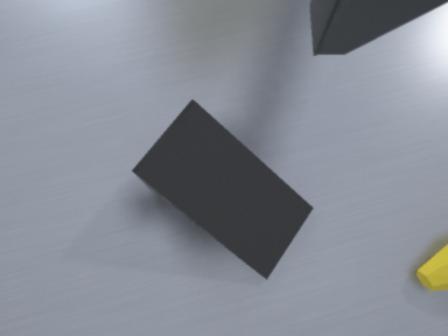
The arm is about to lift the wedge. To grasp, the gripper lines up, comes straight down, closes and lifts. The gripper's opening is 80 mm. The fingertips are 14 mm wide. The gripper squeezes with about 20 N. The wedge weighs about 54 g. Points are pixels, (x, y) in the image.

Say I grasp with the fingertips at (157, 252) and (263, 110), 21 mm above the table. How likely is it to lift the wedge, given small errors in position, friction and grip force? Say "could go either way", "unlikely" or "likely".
likely
